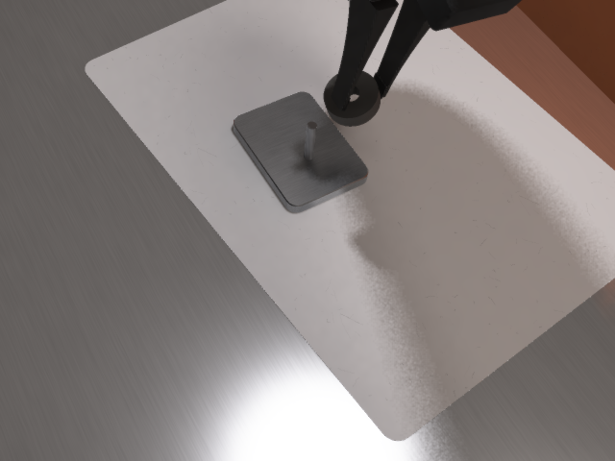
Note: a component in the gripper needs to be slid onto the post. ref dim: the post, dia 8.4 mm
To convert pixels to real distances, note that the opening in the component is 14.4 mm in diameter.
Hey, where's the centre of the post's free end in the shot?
(312, 125)
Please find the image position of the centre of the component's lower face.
(353, 102)
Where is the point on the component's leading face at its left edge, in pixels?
(326, 101)
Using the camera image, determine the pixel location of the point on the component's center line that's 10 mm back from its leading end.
(351, 96)
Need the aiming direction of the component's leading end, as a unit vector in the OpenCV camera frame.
[0.21, 0.36, 0.91]
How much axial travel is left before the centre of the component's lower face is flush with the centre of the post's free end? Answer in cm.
1.67 cm
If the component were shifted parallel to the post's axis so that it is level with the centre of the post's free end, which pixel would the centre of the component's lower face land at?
(351, 116)
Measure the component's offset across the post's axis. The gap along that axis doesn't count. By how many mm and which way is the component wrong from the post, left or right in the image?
31.0 mm right
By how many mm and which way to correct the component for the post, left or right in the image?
31.0 mm left
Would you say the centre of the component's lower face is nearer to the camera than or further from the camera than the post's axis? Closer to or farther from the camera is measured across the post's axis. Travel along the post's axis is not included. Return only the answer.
Further
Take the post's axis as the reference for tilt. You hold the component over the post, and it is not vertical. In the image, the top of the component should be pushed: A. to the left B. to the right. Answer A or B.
B
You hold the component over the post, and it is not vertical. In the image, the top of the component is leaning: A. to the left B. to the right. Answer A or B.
A
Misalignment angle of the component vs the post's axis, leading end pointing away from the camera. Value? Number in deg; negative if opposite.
15
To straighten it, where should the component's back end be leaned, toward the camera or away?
It should be leaned away from the camera.
